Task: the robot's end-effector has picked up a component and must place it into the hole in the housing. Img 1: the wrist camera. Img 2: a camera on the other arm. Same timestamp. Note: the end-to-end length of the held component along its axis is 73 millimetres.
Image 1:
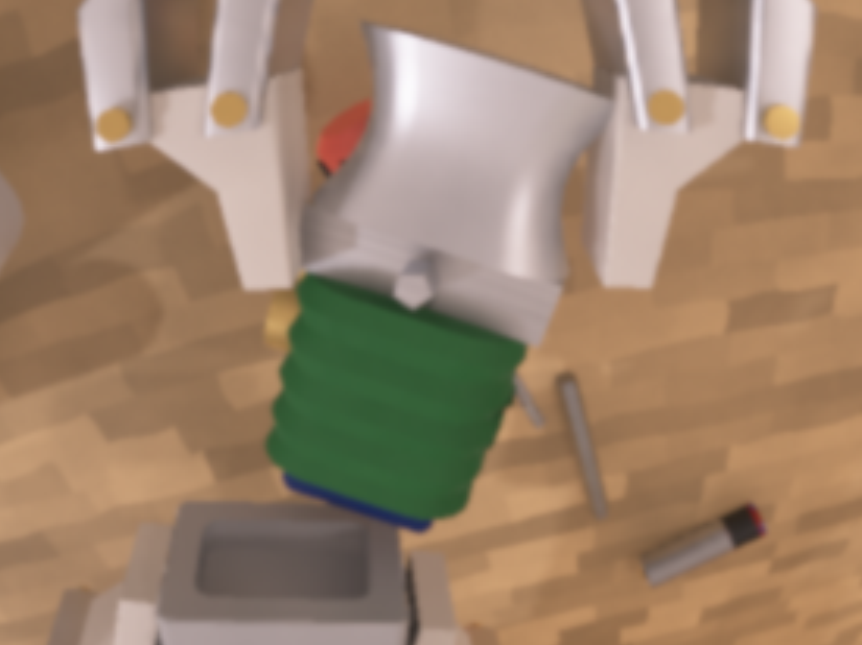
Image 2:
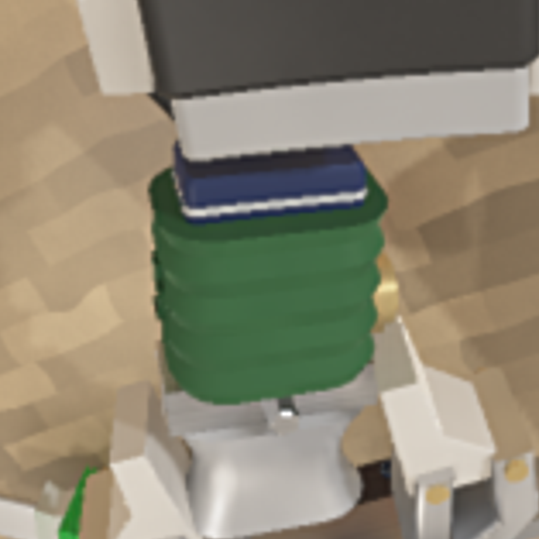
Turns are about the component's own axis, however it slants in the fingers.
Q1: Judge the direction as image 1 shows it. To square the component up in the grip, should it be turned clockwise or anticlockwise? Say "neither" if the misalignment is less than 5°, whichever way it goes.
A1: anticlockwise
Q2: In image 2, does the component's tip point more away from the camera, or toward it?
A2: toward
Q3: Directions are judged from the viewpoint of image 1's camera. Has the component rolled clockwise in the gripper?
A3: yes
